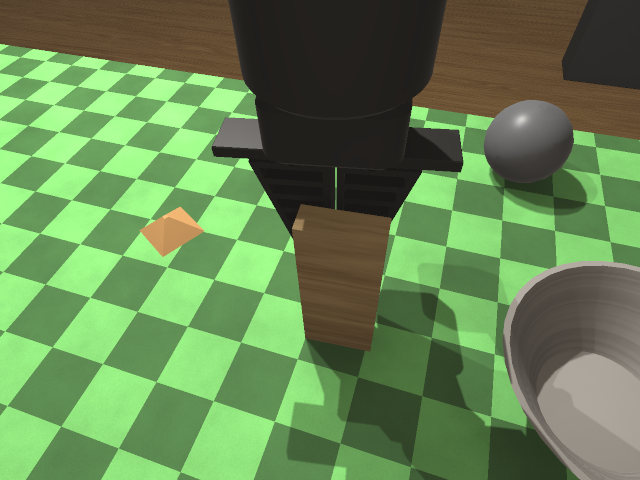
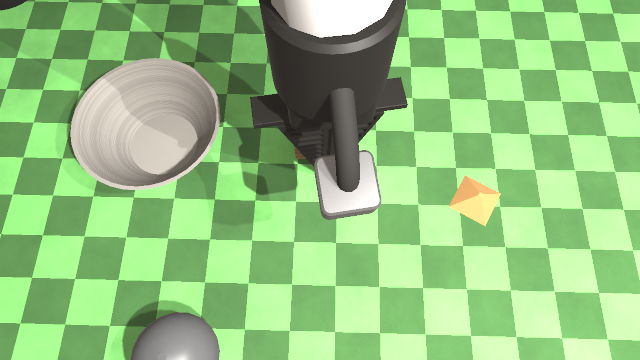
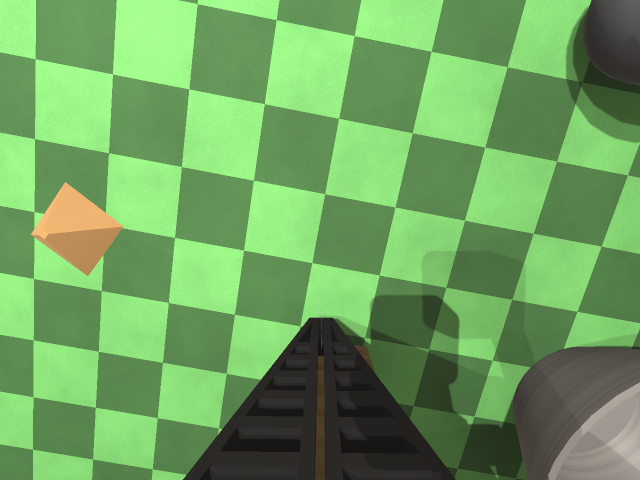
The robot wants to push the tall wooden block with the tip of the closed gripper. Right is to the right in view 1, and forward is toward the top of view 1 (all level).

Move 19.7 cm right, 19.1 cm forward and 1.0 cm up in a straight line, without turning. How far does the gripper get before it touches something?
About 16.6 cm
